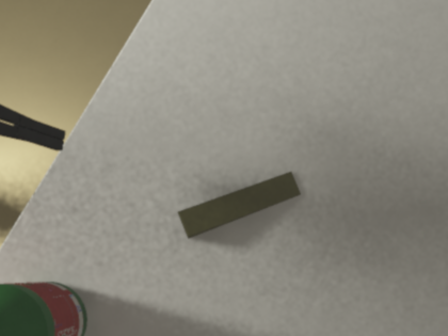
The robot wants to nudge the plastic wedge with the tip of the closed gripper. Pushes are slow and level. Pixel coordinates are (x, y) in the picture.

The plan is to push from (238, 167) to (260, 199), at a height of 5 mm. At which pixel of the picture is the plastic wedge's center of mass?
(225, 209)

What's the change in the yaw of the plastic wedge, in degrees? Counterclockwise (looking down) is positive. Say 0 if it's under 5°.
-22
